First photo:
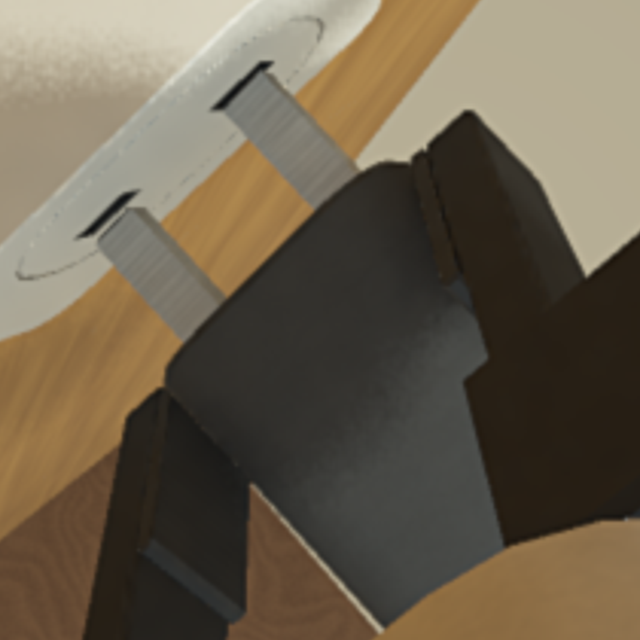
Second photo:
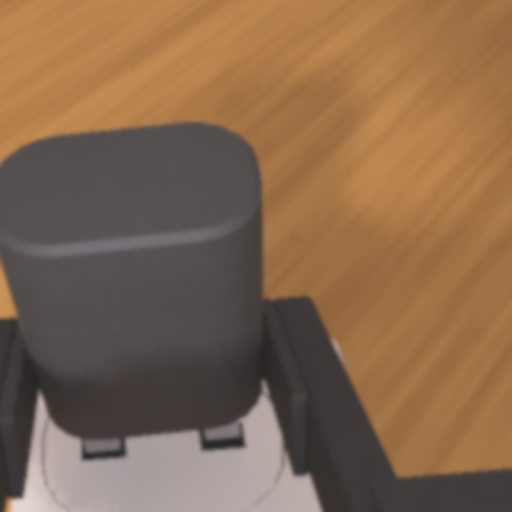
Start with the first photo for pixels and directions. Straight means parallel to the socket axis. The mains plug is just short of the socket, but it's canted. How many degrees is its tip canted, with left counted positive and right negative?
+2°

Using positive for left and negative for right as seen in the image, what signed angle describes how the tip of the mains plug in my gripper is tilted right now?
2°

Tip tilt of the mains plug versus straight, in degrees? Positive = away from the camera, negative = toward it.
+4°
